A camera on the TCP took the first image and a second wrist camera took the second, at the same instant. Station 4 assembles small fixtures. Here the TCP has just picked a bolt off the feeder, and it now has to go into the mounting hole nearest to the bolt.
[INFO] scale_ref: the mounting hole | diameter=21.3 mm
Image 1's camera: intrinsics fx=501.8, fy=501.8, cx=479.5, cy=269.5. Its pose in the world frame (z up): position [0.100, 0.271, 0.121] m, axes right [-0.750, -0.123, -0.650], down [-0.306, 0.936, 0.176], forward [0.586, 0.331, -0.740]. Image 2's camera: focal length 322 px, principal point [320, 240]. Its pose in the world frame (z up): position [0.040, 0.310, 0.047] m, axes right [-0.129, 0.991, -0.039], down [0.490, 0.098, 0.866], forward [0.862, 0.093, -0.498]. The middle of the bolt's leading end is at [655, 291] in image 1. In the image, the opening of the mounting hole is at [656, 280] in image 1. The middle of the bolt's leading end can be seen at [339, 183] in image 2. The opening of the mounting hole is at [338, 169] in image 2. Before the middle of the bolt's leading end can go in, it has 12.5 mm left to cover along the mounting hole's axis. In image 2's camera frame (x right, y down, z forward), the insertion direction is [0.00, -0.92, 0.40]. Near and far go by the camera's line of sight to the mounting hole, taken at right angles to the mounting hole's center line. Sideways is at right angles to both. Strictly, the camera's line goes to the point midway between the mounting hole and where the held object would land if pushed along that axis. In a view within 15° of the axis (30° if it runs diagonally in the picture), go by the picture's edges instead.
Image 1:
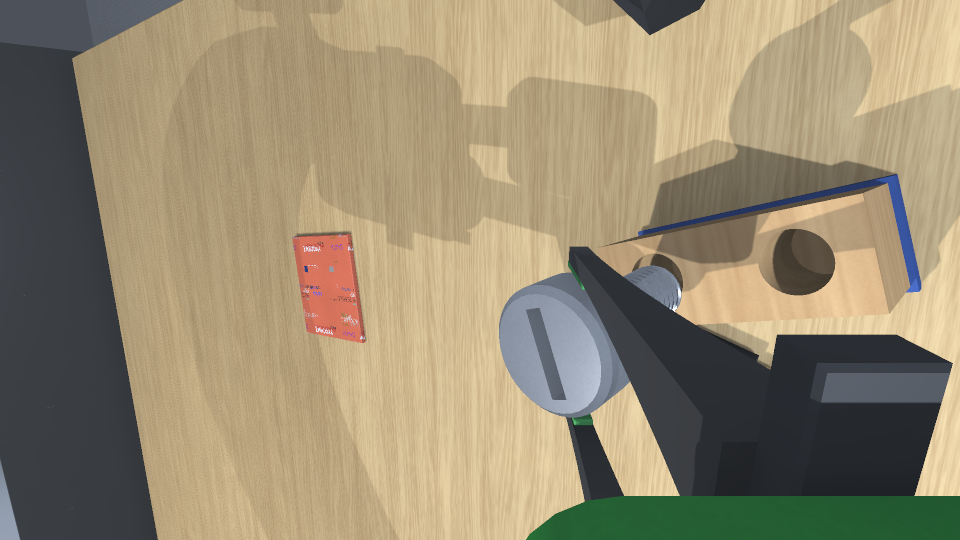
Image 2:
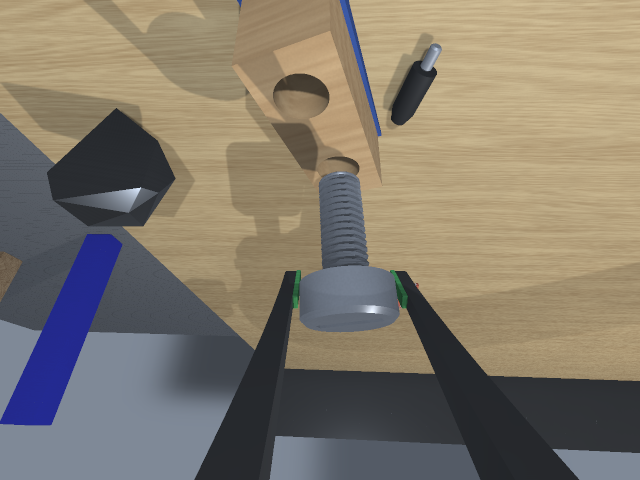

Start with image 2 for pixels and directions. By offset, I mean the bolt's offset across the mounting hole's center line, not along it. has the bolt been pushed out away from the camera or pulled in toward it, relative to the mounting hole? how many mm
pulled in toward the camera, 6 mm
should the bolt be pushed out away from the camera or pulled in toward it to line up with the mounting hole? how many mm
pushed out away from the camera, 6 mm
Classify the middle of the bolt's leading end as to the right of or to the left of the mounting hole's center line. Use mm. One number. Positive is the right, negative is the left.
0
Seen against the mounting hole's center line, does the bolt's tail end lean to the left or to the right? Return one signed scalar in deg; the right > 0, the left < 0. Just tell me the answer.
2
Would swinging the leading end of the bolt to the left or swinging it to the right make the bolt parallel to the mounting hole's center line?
right
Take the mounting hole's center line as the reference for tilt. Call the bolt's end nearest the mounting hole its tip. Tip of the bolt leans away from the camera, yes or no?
Yes
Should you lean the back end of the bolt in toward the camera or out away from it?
away
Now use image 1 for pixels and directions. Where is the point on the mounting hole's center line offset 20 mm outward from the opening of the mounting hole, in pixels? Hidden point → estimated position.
[628, 292]
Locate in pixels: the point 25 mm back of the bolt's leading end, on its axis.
[620, 311]
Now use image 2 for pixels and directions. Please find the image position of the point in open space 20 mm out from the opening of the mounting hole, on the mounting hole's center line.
[339, 204]
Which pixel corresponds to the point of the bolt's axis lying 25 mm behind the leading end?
[342, 230]
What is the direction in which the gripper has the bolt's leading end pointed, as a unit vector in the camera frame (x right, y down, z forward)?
[-0.03, -0.89, 0.45]
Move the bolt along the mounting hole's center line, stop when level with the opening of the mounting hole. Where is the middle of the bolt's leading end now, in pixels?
[338, 161]
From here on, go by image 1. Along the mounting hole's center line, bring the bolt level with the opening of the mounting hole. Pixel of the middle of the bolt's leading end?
[672, 283]
